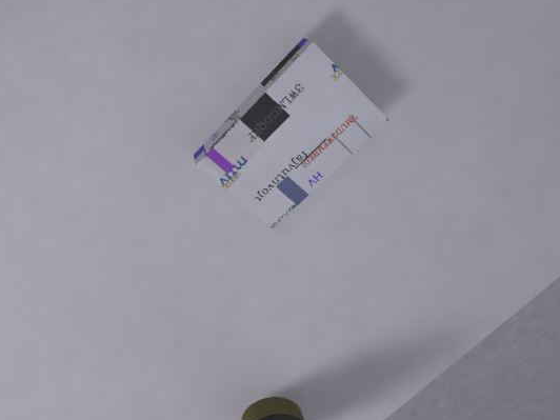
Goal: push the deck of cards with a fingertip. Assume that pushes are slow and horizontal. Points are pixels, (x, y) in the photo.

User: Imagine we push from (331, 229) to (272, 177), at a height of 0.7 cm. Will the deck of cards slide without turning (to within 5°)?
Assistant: No
